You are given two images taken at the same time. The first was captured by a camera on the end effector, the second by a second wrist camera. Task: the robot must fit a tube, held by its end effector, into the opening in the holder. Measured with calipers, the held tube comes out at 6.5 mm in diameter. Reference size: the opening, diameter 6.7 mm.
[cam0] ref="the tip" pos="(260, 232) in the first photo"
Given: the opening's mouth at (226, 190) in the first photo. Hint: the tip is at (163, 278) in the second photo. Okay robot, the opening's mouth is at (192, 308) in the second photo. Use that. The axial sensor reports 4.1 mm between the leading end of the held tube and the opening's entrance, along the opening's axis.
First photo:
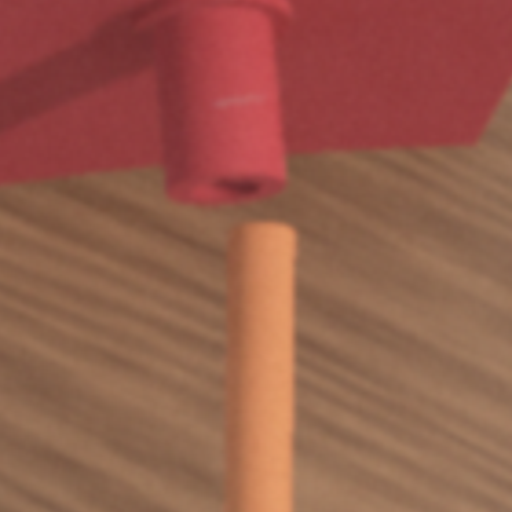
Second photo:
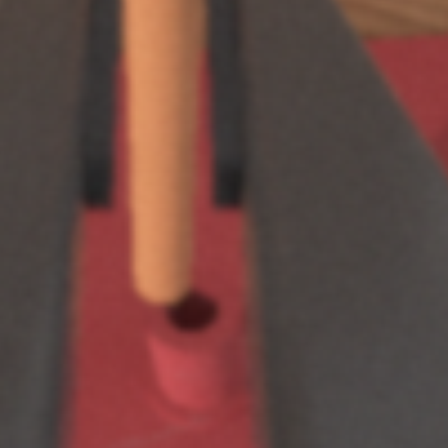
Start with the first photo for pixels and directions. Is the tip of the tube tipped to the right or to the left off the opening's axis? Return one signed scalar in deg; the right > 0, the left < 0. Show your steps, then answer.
Tip at (260, 232)
20 mm back along its center line: (258, 426)
If it were straight, that would be at (277, 426)
The difference has a component of 19.5 px to the left
At about 10.23 px/mm, that's 19.5 / 10.23 = 1.9 mm
Its tail end leans asin(1.9 / 20) = 5° that way, so its tip points to the right
Answer: 5
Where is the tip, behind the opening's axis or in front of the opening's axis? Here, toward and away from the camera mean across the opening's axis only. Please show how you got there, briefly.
The first photo: tip at (260, 232), opening at (226, 190)
The second photo: tip at (163, 278), opening at (192, 308)
Let g be the gap along the axis, d the offset away from the first photo's camera, and s the offset to the right in the first photo
s ≈ 3.0 mm
In the first photo it looks 4.6 mm out along the axis: 0.96 g + 0.27 d = 4.6
In the second photo it looks 4.3 mm out along the axis: 0.45 g + 0.88 d + 0.12 s = 4.3
Solving: g = 4.1 mm, d = 2.4 mm
Answer: Behind
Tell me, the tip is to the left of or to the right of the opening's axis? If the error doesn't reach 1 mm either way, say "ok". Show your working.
Tip at (260, 232), opening at (226, 190)
Gap along the axis ≈ 4.1 mm
Pushed straight in, it lands at (257, 193)
Its miss has a component of 30.9 px to the right
Scale that way ≈ 10.19 px/mm
Offset = 30.9 / 10.19 = 3.0 mm
Answer: Right
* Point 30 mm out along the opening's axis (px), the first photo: (251, 487)
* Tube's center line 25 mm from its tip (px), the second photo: (163, 179)
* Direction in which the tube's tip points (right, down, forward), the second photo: [-0.02, 0.66, 0.75]
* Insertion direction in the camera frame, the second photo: [0.07, 0.70, 0.71]
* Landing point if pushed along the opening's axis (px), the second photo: (166, 293)
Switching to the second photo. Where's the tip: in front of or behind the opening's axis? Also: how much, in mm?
2.7 mm behind
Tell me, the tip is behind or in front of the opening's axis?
Behind
